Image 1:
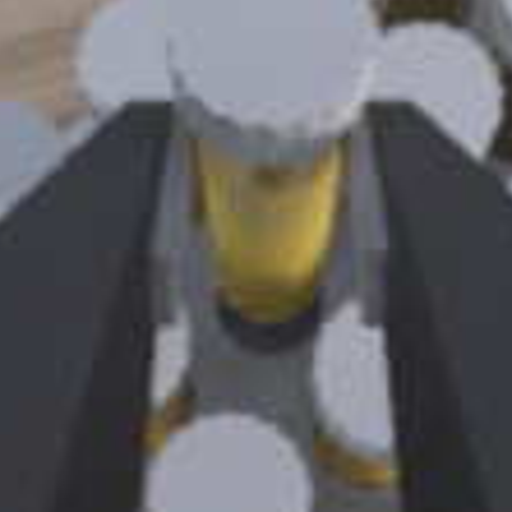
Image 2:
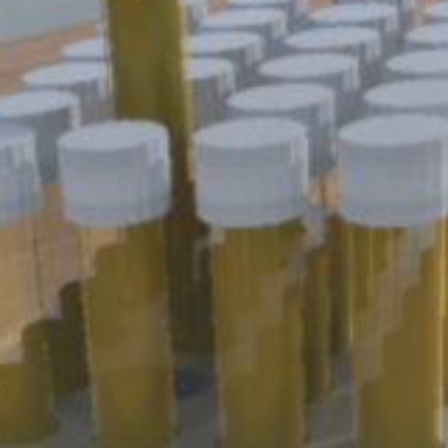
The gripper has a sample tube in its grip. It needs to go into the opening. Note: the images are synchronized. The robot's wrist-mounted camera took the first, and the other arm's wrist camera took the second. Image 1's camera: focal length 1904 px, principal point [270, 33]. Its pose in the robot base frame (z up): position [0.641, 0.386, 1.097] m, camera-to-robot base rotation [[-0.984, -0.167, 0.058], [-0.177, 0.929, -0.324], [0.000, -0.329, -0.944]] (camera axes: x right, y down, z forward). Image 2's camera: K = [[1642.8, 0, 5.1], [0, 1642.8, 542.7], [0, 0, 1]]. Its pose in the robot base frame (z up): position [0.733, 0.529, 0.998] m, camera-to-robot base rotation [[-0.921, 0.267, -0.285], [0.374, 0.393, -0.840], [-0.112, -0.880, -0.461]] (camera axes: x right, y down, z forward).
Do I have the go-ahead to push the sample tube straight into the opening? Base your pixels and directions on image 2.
Yes. It's lined up and straight, so guide it straight in.
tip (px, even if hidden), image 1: [270, 269]
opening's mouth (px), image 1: [269, 301]
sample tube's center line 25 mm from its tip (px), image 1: [270, 200]
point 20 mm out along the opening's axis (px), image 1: [269, 255]
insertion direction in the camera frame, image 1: [0.00, 0.33, 0.94]
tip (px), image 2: [162, 287]
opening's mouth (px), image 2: [170, 384]
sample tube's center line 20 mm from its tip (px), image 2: [151, 127]
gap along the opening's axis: 1.31 cm
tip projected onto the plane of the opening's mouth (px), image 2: [169, 384]
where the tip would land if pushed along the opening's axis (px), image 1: [270, 298]
